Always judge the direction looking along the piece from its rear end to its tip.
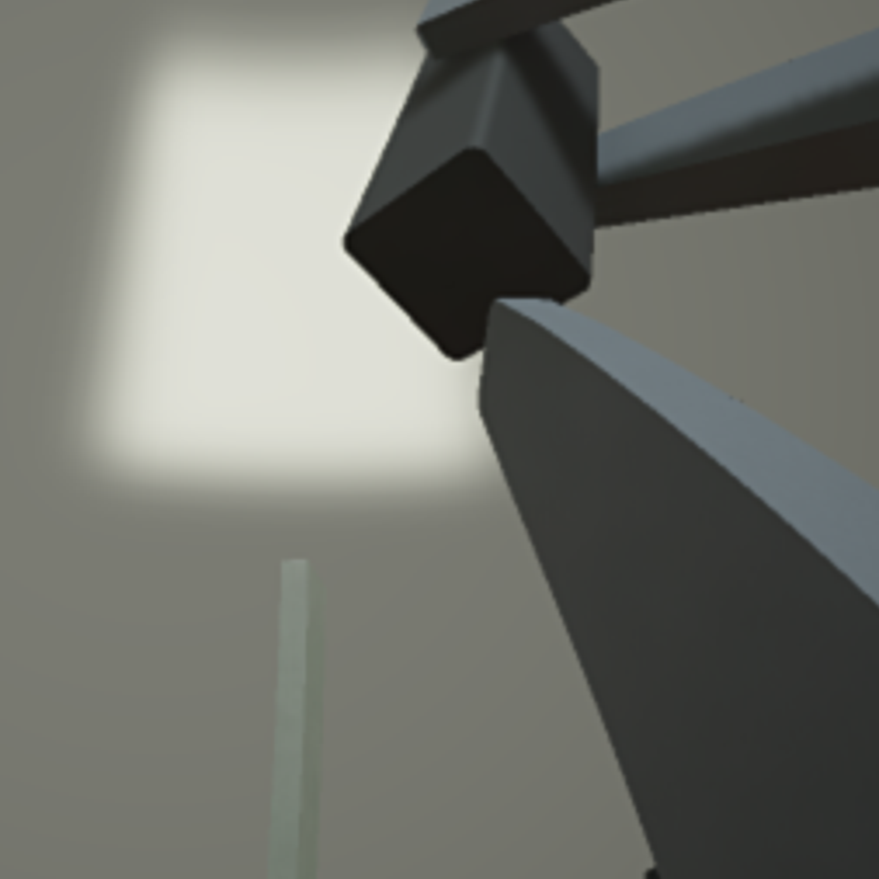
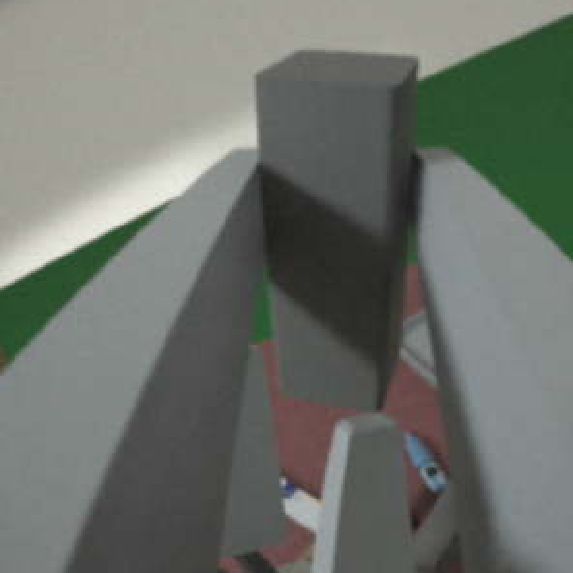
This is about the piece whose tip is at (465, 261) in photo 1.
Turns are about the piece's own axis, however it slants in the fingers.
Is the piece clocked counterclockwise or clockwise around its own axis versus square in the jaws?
clockwise
